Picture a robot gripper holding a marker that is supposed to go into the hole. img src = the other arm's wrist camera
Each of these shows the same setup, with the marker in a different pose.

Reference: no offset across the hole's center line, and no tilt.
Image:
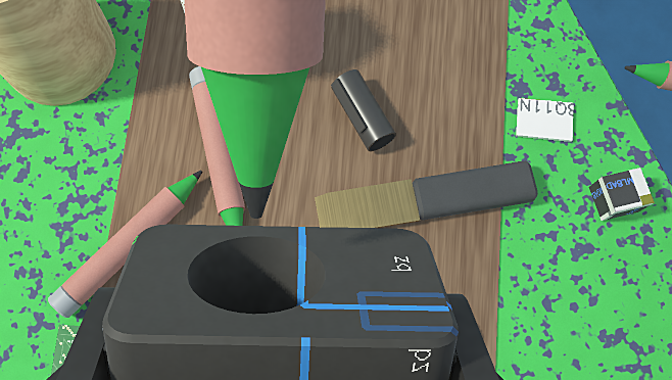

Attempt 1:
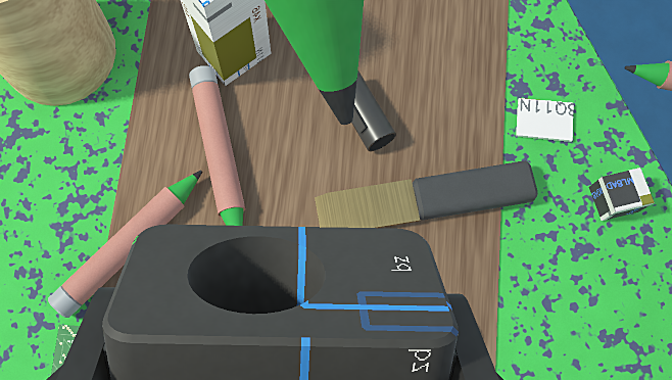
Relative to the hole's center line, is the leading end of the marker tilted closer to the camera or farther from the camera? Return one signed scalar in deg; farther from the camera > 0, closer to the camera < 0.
9.2

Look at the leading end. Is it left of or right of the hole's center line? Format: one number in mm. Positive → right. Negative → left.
11.1

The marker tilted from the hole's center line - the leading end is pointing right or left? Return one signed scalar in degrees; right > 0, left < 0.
15.7
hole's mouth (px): [256, 271]
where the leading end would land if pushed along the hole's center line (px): [334, 283]

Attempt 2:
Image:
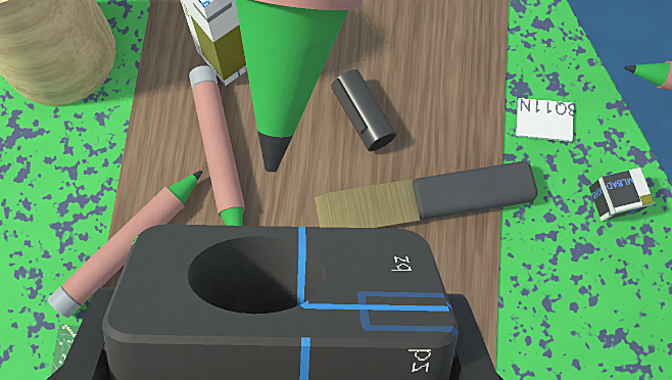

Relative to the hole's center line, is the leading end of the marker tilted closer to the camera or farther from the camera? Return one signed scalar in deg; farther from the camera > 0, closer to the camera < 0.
-2.5

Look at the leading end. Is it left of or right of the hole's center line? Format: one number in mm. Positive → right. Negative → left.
1.9

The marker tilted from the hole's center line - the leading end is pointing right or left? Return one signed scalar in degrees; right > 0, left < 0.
-6.2
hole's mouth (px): [256, 271]
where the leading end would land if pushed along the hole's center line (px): [270, 268]

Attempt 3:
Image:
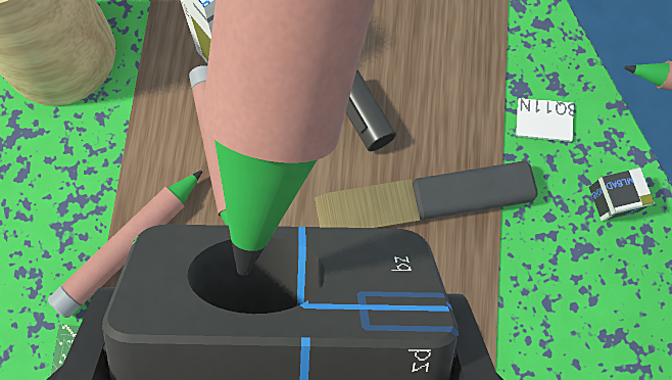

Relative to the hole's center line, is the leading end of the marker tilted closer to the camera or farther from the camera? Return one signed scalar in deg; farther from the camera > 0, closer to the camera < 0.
5.4

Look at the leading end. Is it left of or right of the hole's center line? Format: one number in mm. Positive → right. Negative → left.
-1.9

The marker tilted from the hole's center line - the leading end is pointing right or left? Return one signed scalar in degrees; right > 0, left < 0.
-9.3
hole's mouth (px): [256, 271]
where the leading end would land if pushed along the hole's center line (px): [243, 288]

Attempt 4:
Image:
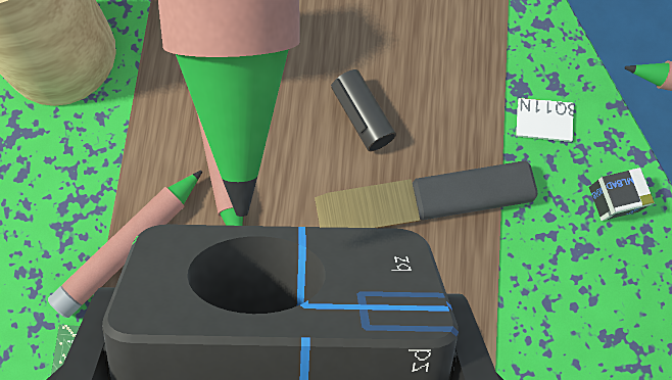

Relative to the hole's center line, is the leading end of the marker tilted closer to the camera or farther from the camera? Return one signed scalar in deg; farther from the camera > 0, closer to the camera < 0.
-5.0

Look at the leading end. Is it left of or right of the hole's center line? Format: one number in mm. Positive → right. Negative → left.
-1.9

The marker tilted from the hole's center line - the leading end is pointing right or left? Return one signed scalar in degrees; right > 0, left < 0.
2.2
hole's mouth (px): [256, 271]
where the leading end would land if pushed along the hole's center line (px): [243, 279]

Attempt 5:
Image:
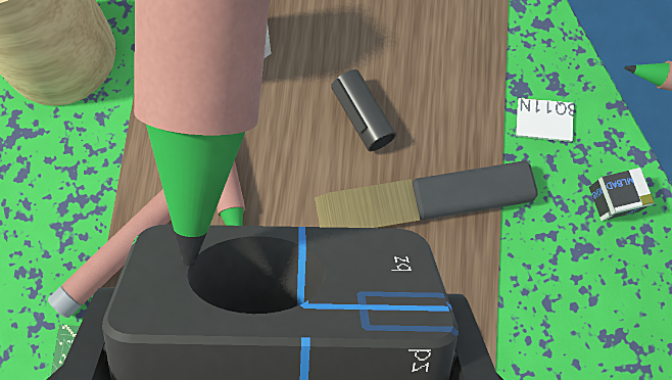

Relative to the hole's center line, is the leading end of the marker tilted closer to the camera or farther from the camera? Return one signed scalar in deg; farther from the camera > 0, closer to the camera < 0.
-4.6

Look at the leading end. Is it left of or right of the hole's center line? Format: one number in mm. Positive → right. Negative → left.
-9.7

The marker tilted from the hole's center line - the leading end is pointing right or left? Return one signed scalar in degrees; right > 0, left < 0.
-5.9
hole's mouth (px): [256, 271]
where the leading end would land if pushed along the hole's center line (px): [189, 264]
